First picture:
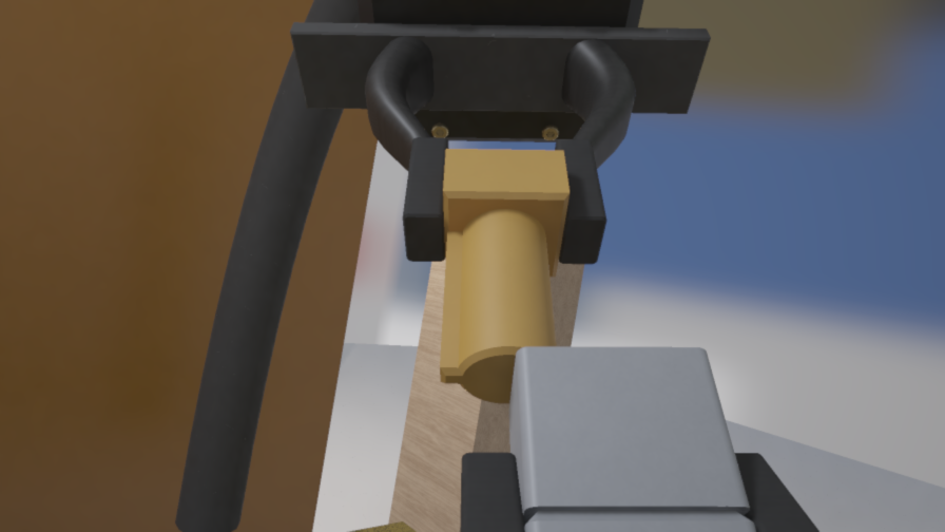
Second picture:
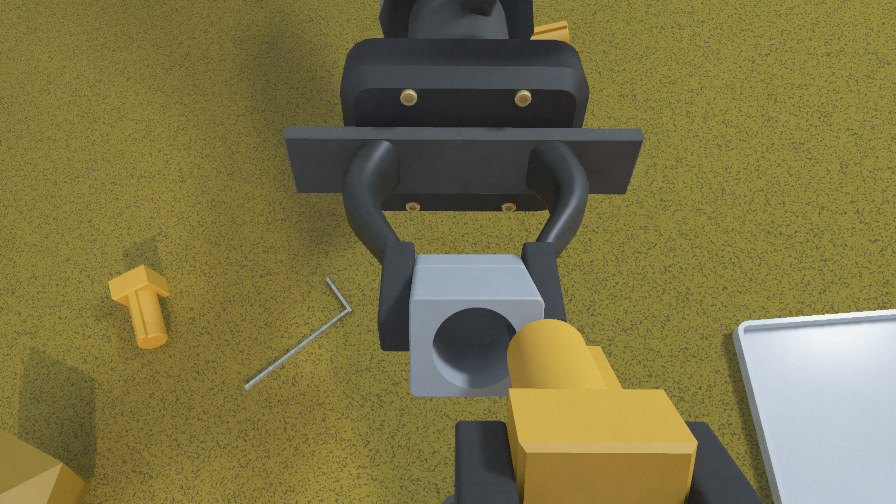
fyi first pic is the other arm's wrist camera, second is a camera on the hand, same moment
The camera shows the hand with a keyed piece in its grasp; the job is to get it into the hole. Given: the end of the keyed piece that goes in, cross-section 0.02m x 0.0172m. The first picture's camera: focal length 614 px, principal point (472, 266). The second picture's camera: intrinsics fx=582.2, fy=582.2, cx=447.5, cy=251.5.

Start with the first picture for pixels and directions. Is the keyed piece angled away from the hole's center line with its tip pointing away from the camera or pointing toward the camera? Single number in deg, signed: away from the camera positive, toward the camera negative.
-4.0
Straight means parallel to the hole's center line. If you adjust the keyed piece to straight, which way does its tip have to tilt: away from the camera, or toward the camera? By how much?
Away from the camera, 4.0 degrees
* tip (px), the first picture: (507, 380)
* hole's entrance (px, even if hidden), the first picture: (599, 382)
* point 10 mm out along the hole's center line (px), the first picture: (592, 331)
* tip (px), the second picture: (545, 353)
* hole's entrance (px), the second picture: (476, 348)
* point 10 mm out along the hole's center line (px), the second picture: (479, 369)
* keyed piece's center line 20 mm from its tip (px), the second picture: (563, 405)
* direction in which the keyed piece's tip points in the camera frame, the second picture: [0.00, -0.32, 0.95]
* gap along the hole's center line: 1 mm
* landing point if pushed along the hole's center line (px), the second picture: (545, 351)
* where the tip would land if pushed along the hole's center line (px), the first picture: (507, 384)
